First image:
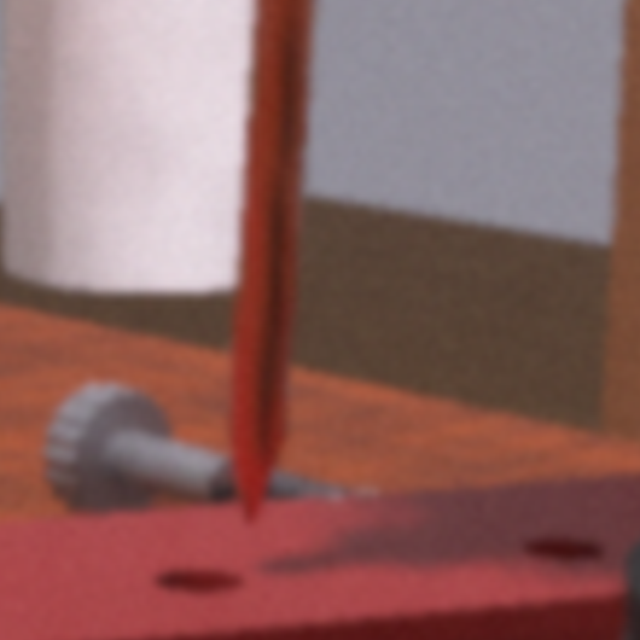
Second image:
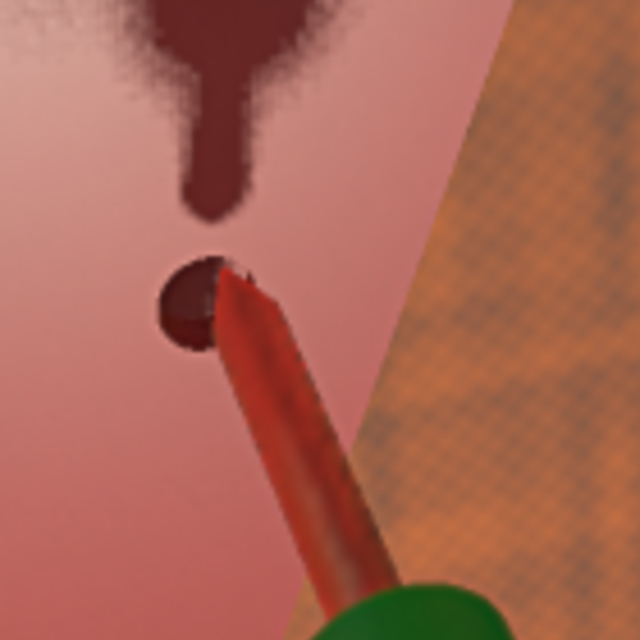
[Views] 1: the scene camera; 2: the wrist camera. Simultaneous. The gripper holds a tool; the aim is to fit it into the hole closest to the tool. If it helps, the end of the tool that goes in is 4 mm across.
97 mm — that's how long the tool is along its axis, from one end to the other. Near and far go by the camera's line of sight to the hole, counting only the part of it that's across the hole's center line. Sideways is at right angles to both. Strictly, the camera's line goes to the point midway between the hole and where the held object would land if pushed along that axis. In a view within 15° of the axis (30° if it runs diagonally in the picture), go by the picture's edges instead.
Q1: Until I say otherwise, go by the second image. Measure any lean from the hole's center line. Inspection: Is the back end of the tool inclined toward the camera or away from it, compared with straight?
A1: The back end is inclined 2° away from the camera.

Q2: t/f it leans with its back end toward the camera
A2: false

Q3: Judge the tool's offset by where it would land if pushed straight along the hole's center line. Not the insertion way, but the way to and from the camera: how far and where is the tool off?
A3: 4 mm too close to the camera

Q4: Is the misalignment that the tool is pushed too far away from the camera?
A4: No

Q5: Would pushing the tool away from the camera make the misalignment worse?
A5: No

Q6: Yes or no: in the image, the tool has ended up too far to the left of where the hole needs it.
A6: No

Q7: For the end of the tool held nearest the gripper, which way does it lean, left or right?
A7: right

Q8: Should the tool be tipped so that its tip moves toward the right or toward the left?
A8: Its tip should move toward the right.

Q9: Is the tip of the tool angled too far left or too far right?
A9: Too far left
